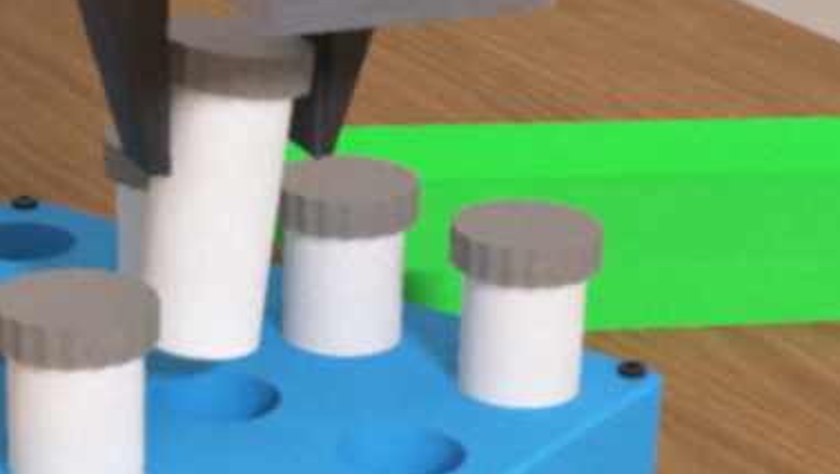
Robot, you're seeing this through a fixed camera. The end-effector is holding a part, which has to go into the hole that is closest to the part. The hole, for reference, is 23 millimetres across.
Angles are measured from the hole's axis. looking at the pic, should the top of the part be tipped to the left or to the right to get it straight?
left
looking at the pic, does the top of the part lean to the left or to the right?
right
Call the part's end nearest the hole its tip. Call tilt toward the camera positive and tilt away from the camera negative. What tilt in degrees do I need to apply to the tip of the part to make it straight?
-3°
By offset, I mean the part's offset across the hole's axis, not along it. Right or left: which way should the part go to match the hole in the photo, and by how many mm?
Right, 4.1 mm
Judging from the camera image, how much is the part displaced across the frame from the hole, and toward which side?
4.1 mm toward the left
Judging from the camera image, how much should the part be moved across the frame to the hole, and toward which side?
4.1 mm toward the right
